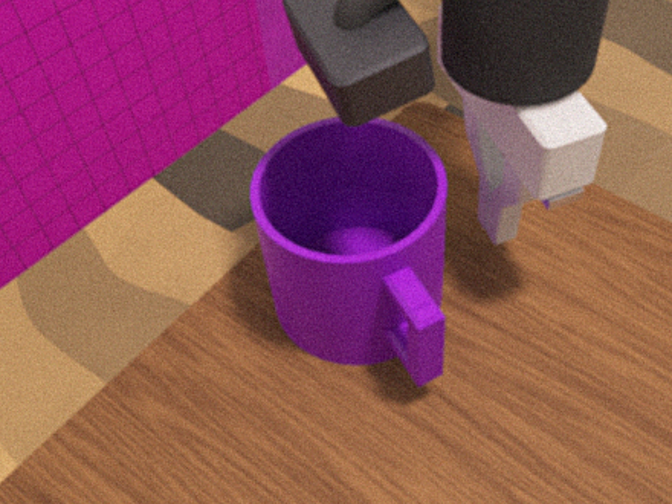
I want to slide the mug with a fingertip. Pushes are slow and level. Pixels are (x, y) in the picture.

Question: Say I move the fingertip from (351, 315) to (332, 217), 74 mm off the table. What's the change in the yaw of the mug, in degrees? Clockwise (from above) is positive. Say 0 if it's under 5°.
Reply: 15
